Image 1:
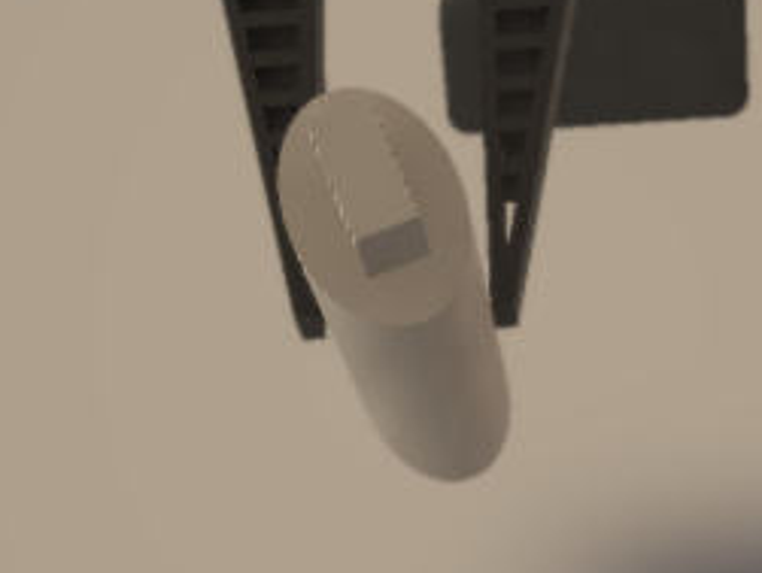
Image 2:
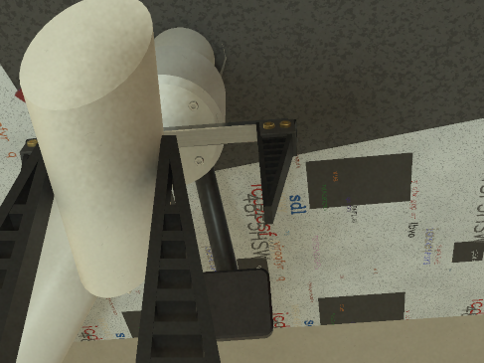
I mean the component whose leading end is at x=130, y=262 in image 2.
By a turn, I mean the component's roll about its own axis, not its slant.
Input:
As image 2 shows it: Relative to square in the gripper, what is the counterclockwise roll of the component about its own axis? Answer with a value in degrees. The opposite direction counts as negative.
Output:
-19.7
